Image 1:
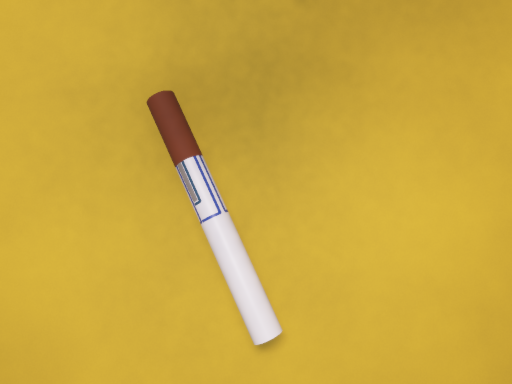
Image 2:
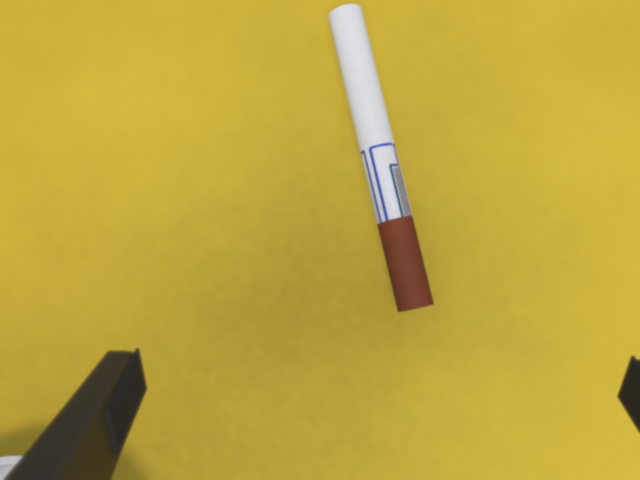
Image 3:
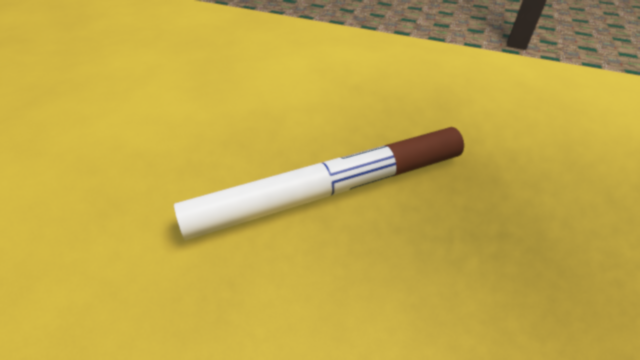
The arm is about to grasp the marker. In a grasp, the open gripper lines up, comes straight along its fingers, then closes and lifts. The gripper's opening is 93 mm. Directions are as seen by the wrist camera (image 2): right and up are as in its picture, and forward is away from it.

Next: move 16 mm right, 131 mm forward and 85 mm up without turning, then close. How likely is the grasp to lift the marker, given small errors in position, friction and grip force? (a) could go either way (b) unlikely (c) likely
b

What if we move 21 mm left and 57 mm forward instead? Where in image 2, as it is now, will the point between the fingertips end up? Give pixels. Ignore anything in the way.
(289, 326)

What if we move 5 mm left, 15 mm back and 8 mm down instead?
(363, 439)
